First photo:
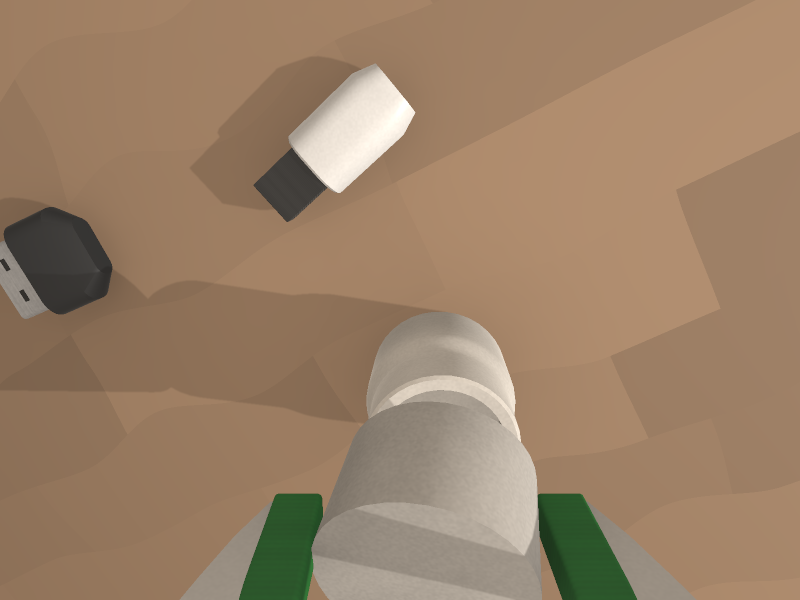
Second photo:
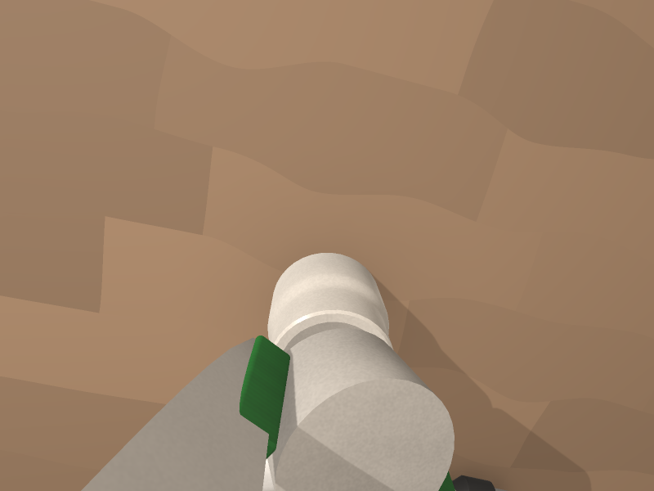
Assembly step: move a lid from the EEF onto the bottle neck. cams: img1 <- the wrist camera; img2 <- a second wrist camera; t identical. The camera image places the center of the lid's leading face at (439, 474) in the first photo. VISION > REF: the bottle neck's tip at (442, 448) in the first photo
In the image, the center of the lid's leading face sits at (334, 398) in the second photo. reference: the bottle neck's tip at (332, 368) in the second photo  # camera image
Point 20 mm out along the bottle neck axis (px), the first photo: (444, 504)
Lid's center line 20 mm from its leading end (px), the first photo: (425, 559)
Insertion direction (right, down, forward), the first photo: [0.05, -0.28, 0.96]
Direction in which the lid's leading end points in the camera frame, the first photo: [0.19, -0.47, 0.86]
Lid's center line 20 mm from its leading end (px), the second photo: (362, 450)
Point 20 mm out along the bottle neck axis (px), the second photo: (336, 417)
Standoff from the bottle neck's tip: 0.0115 m
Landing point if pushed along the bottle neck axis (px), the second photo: (332, 372)
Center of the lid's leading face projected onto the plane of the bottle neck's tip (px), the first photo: (438, 445)

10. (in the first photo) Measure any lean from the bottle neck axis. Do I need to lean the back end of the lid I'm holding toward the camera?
Yes.

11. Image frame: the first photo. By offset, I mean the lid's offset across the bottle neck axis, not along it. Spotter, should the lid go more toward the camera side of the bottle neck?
No

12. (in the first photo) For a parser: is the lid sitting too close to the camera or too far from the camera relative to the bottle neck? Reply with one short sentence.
It is too close to the camera.

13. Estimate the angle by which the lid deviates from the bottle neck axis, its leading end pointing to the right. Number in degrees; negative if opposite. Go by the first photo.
9

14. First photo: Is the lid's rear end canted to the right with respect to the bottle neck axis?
No
